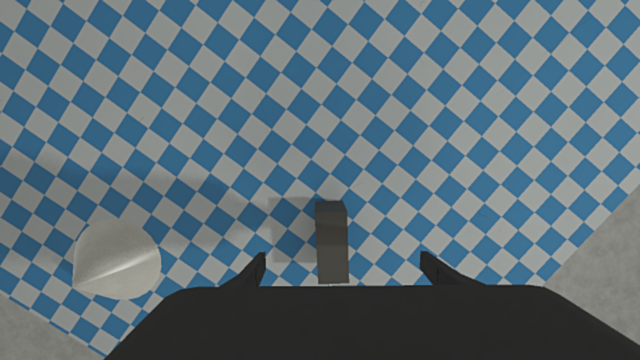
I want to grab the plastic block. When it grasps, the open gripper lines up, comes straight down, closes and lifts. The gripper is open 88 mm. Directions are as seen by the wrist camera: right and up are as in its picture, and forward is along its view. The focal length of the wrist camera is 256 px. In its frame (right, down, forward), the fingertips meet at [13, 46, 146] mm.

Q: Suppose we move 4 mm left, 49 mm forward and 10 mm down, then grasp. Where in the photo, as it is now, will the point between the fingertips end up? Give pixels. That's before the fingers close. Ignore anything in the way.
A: [331, 252]

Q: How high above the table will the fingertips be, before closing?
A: 15 mm

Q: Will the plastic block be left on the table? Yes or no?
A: No
